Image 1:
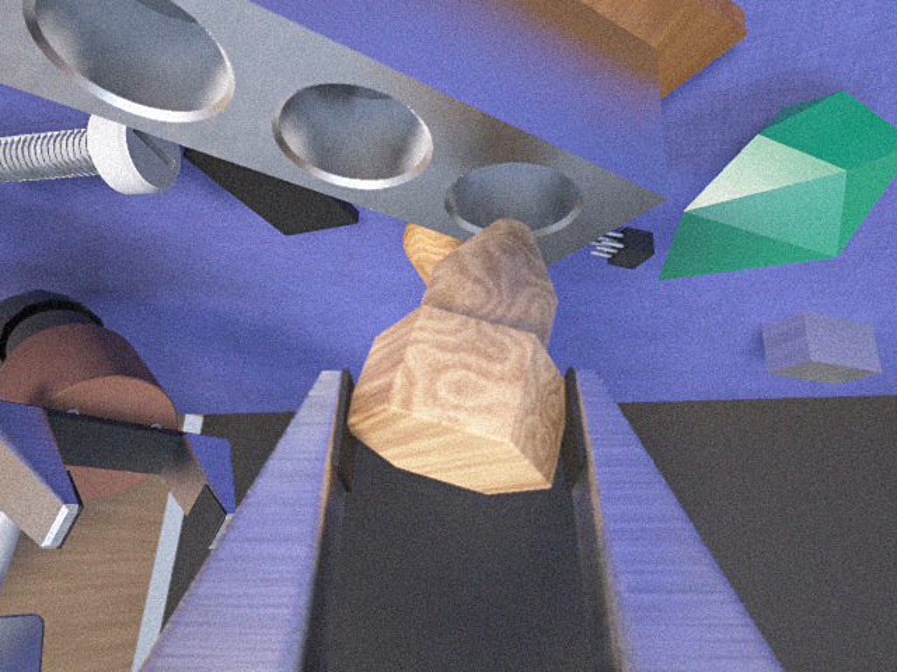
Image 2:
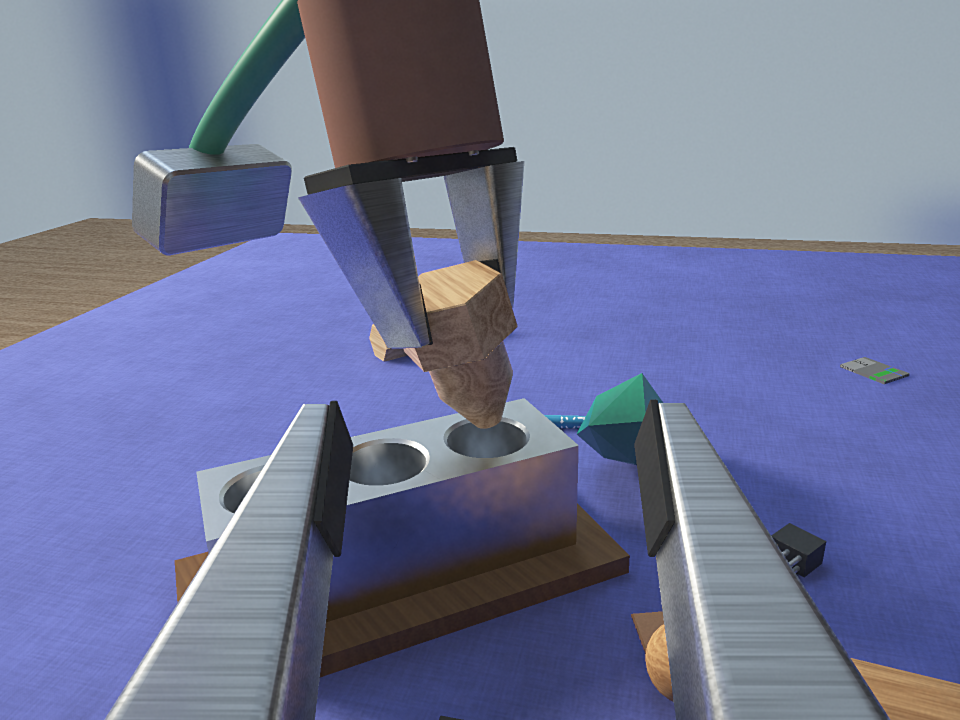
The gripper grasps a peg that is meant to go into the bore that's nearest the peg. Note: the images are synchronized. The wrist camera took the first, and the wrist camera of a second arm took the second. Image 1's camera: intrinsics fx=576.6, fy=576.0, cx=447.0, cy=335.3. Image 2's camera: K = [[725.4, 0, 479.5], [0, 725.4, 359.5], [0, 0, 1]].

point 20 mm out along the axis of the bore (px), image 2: (485, 390)
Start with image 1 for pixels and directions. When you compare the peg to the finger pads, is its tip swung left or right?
right
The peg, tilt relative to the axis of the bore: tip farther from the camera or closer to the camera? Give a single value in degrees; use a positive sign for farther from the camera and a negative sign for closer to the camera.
10
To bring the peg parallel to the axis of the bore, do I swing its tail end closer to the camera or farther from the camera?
farther
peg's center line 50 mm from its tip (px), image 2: (449, 310)
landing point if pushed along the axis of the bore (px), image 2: (489, 436)
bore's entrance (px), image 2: (486, 435)
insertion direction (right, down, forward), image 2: [0.03, 0.92, 0.39]
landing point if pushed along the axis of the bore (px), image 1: (511, 207)
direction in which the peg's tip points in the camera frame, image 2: [0.29, 0.84, 0.46]
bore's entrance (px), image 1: (512, 205)
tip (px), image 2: (488, 420)
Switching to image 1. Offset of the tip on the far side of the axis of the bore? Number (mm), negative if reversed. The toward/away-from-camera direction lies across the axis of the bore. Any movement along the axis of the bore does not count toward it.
1.2
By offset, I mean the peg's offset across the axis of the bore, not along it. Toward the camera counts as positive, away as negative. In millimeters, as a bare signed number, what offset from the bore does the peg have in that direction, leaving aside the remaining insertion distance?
-1.2
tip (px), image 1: (511, 234)
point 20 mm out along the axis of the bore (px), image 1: (511, 277)
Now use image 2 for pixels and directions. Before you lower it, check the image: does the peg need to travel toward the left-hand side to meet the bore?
Yes
